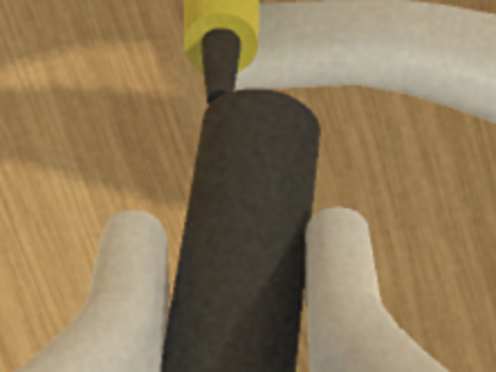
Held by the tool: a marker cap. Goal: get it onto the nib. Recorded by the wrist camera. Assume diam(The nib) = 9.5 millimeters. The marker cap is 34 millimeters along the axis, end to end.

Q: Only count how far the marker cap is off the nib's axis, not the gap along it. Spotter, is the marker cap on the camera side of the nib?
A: No
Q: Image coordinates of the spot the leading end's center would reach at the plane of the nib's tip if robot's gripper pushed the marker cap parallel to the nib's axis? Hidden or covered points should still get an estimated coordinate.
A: (261, 116)
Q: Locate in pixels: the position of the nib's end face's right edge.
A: (232, 100)
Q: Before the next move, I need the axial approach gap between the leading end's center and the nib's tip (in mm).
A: 1.7
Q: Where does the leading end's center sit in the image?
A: (261, 126)
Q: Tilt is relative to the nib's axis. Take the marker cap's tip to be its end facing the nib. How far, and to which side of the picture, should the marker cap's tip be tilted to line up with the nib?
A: 7° to the left
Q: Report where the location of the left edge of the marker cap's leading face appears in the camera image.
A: (202, 120)
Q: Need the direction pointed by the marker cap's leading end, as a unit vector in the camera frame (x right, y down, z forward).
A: [0.10, -0.81, 0.58]
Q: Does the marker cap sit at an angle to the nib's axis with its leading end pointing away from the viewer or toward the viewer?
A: Toward
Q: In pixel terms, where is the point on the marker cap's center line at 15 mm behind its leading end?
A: (246, 238)
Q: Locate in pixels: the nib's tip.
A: (219, 100)
